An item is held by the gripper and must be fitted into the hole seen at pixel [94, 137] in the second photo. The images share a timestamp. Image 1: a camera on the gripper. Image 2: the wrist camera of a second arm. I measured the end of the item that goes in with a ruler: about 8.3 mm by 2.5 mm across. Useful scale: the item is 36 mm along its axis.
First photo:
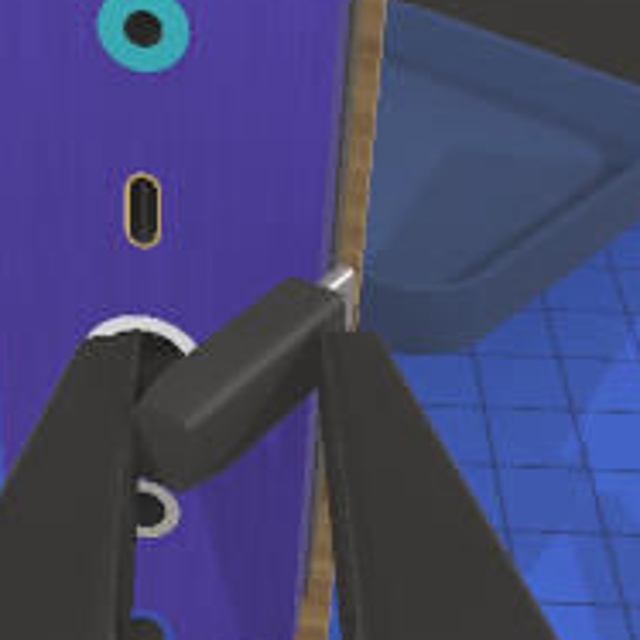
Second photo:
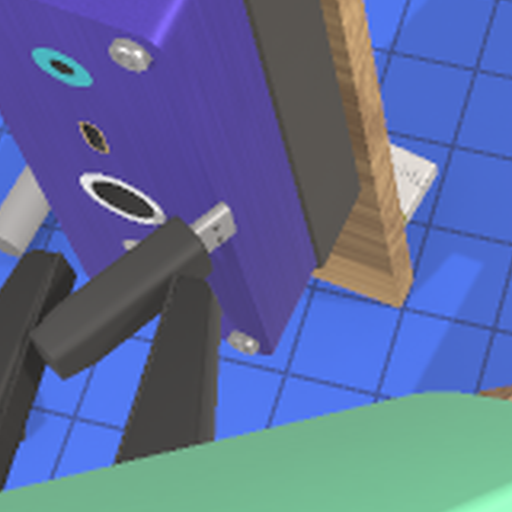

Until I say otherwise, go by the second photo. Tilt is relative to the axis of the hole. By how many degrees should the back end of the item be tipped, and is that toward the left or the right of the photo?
24.2°, toward the right.
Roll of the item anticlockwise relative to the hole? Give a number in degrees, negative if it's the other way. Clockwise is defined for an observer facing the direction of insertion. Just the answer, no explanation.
2.6
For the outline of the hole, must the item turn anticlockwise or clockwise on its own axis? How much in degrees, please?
Clockwise, 2.6°
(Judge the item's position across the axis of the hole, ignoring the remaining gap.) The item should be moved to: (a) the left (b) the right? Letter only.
a
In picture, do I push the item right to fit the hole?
No
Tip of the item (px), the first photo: [345, 296]
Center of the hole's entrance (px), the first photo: [143, 210]
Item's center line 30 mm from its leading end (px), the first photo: [196, 419]
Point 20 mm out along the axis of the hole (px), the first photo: [104, 309]
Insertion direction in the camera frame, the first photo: [0.15, -0.53, 0.84]
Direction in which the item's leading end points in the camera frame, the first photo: [0.55, -0.39, 0.74]
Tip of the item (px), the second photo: [229, 216]
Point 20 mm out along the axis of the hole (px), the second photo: [34, 243]
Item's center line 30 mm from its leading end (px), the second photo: [78, 333]
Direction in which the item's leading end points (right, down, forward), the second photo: [0.73, -0.58, 0.35]
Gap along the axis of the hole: 2.0 mm
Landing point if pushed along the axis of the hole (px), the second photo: [234, 205]
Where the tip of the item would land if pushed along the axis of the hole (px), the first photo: [346, 286]
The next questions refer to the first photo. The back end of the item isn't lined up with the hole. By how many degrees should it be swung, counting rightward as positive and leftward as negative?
+25.0°
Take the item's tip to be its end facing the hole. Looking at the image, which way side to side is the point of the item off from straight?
Right
